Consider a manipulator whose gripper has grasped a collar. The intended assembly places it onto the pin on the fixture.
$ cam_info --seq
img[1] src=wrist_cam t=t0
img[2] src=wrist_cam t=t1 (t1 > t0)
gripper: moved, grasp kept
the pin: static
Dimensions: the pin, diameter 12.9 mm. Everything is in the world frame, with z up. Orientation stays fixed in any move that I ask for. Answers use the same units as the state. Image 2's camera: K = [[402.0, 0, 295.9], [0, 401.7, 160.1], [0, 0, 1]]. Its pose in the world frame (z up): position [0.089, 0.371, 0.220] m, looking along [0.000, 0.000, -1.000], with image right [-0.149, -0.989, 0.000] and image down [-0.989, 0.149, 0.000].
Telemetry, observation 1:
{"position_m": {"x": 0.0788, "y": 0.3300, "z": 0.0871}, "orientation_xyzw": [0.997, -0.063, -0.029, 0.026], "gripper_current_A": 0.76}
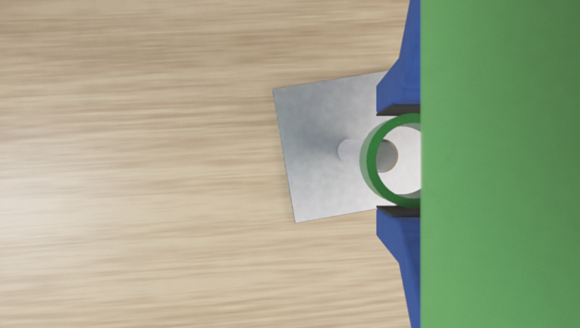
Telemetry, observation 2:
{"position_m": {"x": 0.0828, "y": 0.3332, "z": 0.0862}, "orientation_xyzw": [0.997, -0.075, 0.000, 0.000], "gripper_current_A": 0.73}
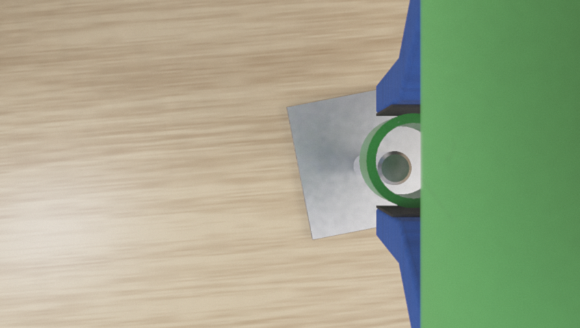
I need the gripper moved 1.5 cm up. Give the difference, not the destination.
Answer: {"x": 0.0000, "y": 0.0000, "z": 0.0150}
